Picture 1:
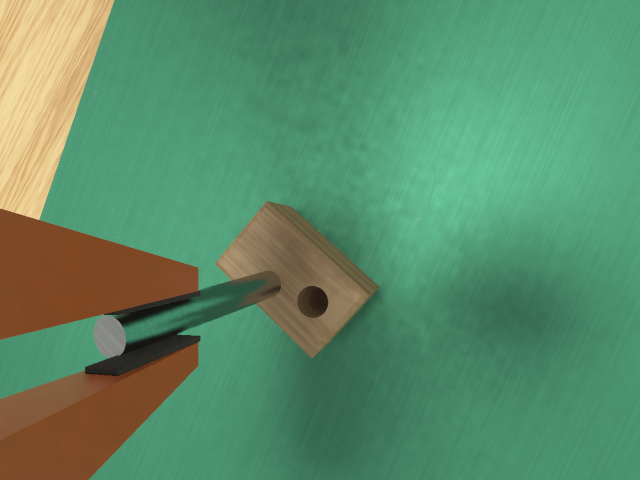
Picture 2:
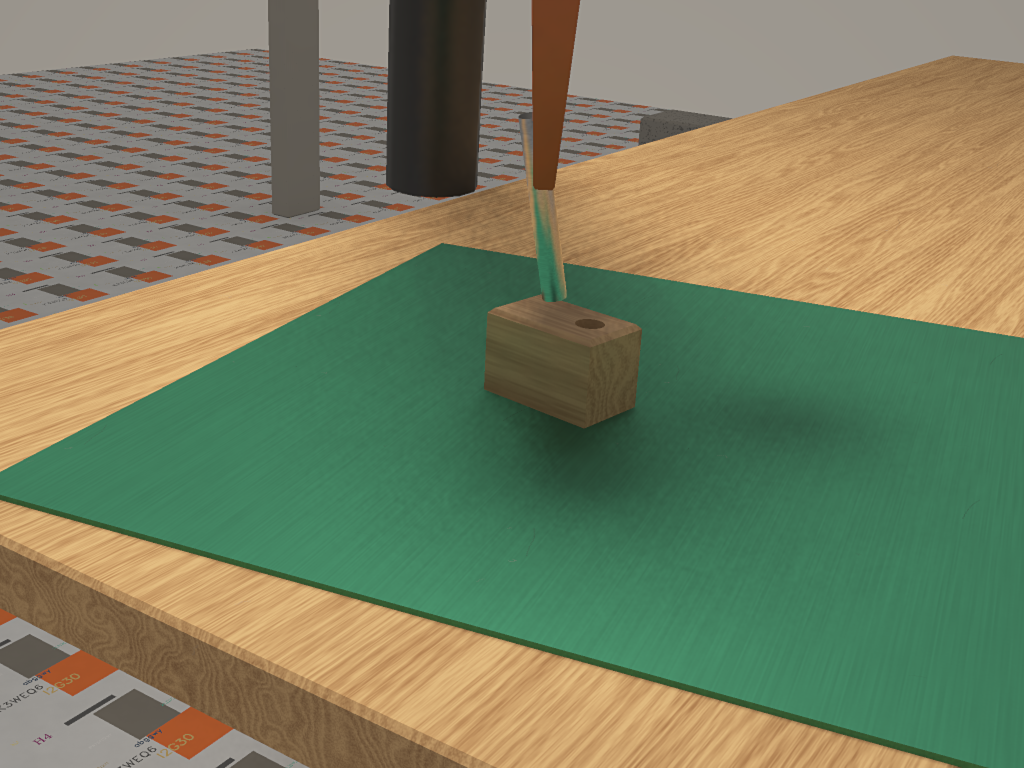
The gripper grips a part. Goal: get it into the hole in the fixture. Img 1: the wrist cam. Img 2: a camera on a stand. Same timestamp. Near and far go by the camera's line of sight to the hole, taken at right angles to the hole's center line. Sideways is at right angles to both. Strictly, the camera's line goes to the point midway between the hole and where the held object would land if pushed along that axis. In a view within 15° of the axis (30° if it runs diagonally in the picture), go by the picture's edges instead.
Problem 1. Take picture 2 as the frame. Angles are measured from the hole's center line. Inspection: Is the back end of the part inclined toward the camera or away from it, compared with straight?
The back end is inclined 5° toward the camera.
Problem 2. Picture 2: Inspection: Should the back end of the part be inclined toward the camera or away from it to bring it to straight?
The back end should be inclined 5° away from the camera.
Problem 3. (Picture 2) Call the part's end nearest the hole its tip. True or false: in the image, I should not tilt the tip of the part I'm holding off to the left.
False
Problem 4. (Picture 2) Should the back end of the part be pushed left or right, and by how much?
Right, 10°
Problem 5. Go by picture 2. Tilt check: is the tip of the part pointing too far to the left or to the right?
right
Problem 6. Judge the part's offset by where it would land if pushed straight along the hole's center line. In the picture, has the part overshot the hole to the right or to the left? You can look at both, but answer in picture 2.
It has overshot to the left.
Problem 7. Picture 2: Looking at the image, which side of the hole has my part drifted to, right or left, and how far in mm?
Left, 14.5 mm
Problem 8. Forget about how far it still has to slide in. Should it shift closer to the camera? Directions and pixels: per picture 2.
Yes
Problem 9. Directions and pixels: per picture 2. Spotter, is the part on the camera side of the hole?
No
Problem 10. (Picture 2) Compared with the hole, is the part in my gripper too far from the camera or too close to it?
It's too far from the camera.
